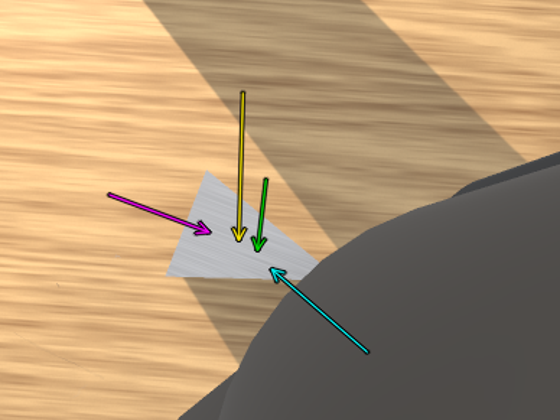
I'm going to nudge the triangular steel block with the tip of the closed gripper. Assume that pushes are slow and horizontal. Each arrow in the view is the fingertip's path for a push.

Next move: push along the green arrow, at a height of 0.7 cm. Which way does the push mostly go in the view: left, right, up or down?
down

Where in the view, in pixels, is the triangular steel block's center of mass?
(239, 243)

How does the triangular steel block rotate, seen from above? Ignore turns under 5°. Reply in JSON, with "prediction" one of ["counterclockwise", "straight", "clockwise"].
{"prediction": "clockwise"}
